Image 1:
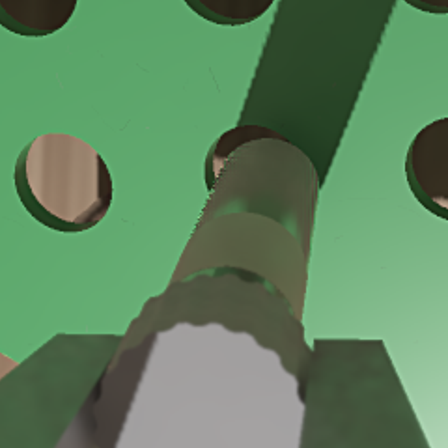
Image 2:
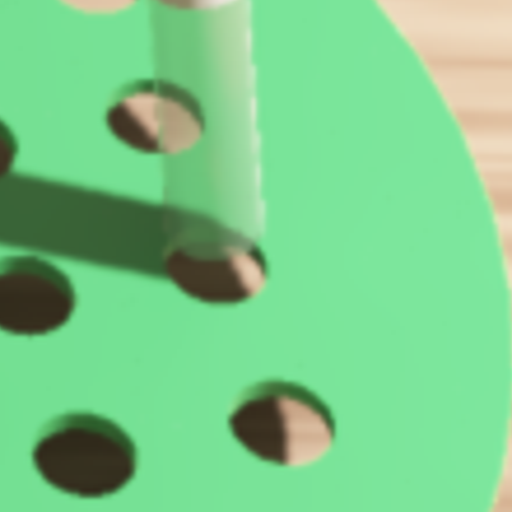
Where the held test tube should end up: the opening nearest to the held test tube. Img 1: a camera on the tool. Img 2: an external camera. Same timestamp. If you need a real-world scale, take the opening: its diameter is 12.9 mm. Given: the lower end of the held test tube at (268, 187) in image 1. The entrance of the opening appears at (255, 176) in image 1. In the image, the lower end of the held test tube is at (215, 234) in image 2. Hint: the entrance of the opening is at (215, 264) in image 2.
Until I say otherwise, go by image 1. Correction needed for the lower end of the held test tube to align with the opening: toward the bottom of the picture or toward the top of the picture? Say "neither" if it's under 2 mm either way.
neither

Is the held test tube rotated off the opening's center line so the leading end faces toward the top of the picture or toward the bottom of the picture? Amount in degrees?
Down, 7°

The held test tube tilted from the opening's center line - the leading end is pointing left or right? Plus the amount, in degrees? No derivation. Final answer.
Left, 14°

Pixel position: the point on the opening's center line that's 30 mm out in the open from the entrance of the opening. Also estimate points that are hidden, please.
(166, 270)

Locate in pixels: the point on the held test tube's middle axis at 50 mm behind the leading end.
(233, 307)

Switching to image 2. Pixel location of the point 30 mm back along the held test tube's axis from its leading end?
(200, 41)

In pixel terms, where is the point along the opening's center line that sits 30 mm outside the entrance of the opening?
(245, 108)

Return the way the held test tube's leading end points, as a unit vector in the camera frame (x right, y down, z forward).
[0.17, 0.84, 0.51]

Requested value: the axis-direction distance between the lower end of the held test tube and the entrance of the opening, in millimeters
3 mm

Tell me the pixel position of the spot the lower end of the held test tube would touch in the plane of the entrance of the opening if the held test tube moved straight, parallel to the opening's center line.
(212, 249)

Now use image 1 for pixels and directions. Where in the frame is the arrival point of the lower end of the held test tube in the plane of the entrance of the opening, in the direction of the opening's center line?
(275, 179)
